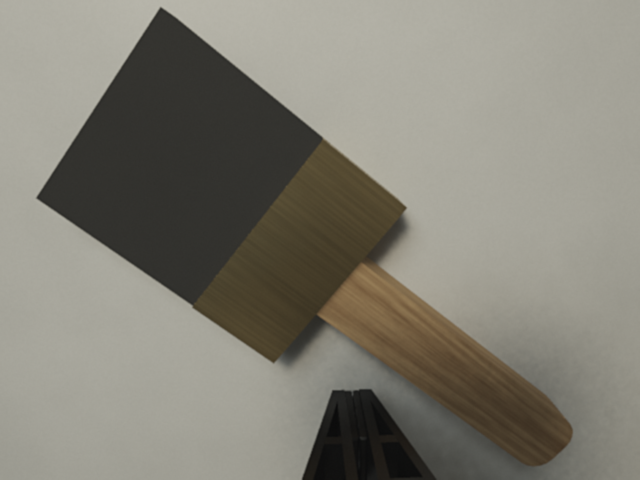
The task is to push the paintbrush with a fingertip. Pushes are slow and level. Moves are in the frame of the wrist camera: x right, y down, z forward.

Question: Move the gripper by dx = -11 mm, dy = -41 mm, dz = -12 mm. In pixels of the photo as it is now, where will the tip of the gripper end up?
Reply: (311, 272)

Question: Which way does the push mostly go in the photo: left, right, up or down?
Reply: up

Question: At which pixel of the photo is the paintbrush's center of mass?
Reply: (308, 259)

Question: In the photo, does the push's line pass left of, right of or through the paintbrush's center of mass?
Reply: Through it

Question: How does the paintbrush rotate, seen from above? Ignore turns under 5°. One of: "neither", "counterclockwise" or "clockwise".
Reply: neither

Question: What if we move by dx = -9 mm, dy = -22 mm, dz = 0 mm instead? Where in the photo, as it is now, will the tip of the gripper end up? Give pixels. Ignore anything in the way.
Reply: (319, 335)
